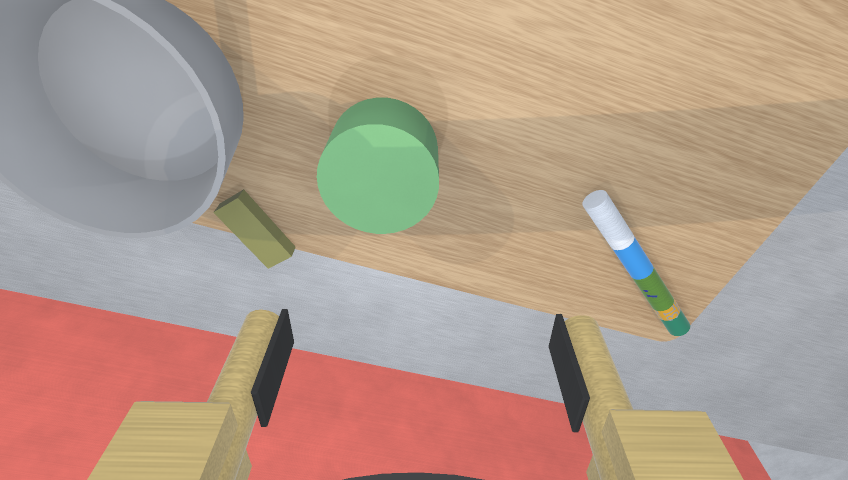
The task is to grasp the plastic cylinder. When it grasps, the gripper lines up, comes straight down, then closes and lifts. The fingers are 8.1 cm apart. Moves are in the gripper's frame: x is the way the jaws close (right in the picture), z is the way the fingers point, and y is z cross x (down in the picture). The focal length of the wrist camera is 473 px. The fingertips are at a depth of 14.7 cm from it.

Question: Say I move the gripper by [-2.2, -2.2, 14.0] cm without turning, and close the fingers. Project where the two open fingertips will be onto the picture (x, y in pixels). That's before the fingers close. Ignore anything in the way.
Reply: [307, 105] and [460, 108]

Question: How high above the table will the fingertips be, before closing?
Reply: 2.2 cm

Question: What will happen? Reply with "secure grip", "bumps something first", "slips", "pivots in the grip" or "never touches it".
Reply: slips

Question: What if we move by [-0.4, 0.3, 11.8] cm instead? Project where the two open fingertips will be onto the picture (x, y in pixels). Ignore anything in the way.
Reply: [338, 167] and [493, 170]

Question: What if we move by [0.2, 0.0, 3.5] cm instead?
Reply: [319, 258] and [536, 262]

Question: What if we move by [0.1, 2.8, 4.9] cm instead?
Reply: [330, 291] and [518, 294]

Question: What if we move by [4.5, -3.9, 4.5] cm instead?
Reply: [436, 151] and [671, 155]

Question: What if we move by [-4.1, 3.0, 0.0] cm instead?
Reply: [185, 386] and [418, 390]

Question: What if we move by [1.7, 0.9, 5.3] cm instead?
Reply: [367, 251] and [562, 255]

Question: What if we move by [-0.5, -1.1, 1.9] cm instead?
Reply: [284, 259] and [530, 264]

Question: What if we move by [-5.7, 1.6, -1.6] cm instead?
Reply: [98, 398] and [366, 403]
